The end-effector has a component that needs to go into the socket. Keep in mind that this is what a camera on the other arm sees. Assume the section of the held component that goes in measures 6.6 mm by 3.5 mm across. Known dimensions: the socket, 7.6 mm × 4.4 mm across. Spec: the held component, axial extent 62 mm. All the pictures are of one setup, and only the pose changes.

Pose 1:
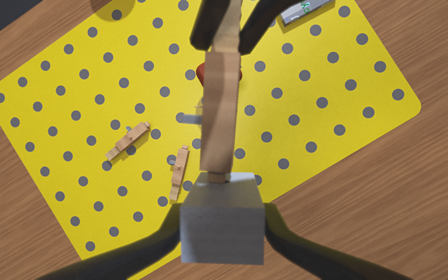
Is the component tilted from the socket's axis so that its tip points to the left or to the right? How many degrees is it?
Left, 4 degrees

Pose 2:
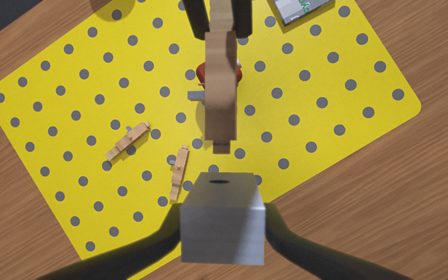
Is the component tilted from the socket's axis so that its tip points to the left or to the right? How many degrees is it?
0 degrees

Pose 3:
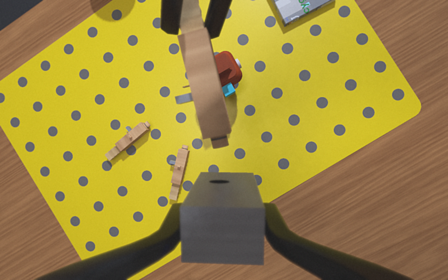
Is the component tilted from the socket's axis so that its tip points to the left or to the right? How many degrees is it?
Right, 13 degrees

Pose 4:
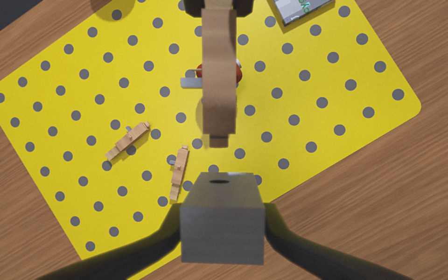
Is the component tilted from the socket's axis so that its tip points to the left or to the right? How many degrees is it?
0 degrees

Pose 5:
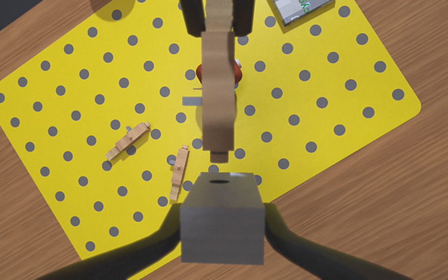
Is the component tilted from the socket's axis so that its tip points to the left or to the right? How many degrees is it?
0 degrees

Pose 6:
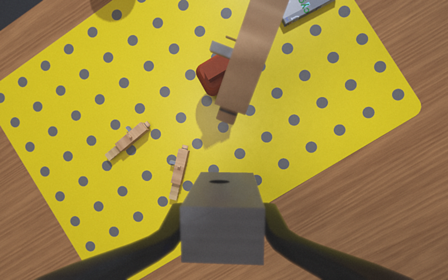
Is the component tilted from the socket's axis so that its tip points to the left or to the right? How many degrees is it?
Left, 20 degrees

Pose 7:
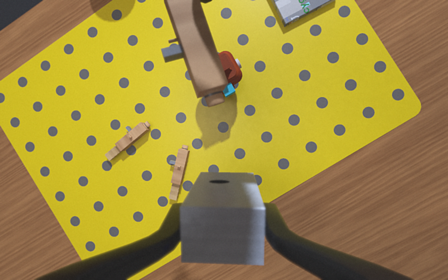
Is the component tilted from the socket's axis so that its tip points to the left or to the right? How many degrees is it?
Right, 19 degrees

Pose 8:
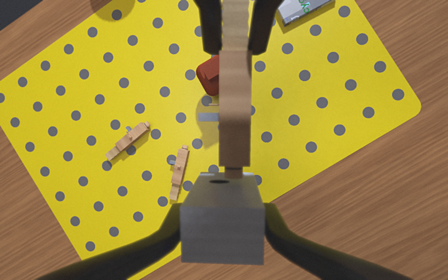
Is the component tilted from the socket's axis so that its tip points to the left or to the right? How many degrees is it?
0 degrees
